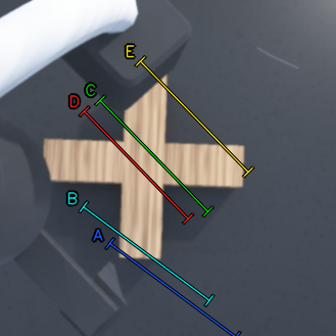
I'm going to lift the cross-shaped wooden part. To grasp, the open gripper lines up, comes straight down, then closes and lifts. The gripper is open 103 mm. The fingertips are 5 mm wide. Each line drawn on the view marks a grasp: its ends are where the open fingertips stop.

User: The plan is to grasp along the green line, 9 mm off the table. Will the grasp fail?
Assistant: No.
